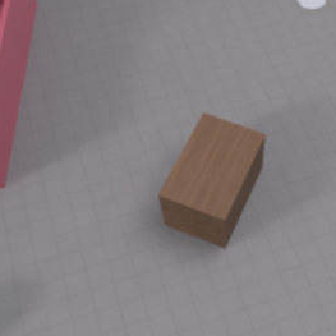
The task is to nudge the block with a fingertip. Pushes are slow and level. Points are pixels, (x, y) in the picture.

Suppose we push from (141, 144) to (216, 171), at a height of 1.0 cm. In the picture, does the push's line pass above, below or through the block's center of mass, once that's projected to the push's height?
Above it

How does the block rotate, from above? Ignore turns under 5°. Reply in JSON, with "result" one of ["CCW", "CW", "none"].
{"result": "CW"}
